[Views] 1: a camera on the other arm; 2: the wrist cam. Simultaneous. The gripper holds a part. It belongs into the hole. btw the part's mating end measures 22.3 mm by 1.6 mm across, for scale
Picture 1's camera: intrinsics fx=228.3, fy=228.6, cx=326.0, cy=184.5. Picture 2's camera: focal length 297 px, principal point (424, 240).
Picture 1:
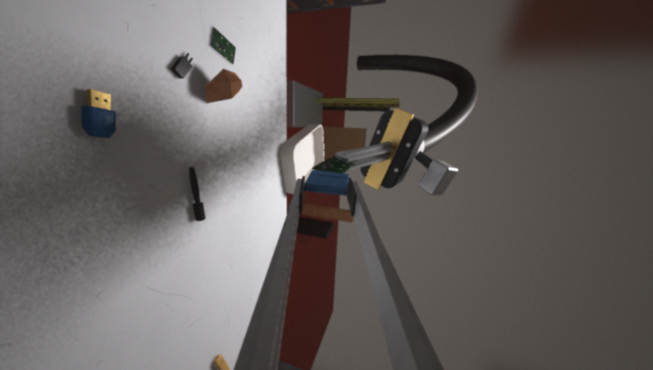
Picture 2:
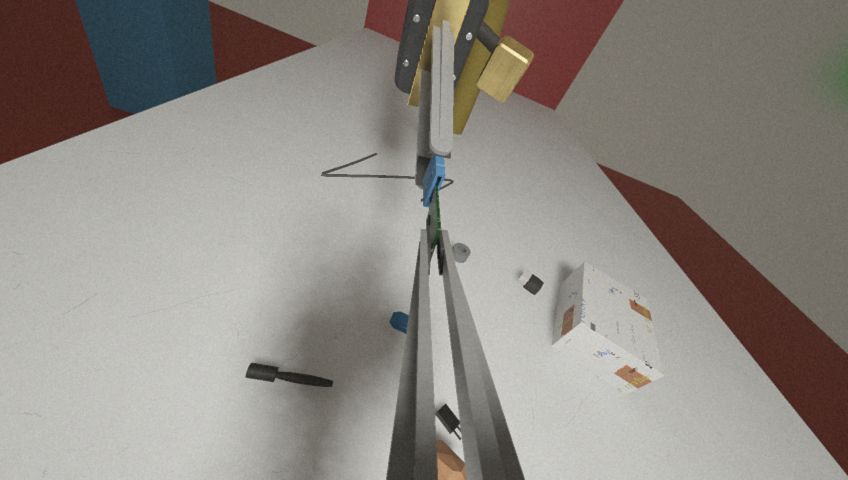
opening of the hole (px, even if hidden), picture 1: (329, 175)
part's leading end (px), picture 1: (326, 172)
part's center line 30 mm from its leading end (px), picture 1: (338, 162)
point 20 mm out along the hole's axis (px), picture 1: (333, 165)
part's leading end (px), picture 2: (431, 204)
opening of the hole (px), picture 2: (433, 191)
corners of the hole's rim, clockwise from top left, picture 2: (438, 176), (442, 176), (429, 206), (425, 205)
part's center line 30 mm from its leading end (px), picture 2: (433, 237)
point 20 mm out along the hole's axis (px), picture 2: (434, 218)
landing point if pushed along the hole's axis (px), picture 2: (431, 196)
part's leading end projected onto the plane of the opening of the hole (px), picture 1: (324, 175)
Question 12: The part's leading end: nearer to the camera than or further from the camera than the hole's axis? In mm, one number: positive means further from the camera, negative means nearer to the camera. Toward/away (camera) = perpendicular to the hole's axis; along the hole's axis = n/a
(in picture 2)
3
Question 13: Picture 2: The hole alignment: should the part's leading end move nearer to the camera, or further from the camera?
nearer
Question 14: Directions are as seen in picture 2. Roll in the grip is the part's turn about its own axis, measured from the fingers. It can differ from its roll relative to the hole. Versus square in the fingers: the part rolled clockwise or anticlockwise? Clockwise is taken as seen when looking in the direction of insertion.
clockwise
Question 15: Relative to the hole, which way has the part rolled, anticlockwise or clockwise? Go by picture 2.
anticlockwise
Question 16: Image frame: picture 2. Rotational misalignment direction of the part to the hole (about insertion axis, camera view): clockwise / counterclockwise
counterclockwise
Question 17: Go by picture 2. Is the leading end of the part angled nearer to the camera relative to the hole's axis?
no
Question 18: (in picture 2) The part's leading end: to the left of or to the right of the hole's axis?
left
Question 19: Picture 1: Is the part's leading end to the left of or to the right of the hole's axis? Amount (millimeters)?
left, 3 mm
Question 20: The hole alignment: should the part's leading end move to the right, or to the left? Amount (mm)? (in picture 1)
right, 3 mm
